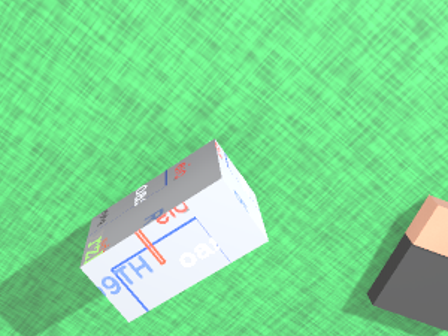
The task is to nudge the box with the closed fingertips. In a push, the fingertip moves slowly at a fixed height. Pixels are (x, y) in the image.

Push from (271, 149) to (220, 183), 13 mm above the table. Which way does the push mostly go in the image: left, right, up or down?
left

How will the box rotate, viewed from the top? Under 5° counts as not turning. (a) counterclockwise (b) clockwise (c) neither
c
